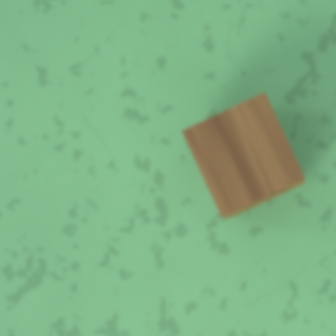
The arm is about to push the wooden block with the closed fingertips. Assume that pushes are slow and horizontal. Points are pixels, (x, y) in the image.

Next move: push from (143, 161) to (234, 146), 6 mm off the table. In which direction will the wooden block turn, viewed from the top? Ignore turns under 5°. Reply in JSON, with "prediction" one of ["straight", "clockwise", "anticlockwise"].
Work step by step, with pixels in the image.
In the image, it goes mostly right.
The center of mass is at (246, 158).
The push's line passes above the center of mass.
Pushing right, above the center of mass, turns it clockwise.
Answer: {"prediction": "clockwise"}
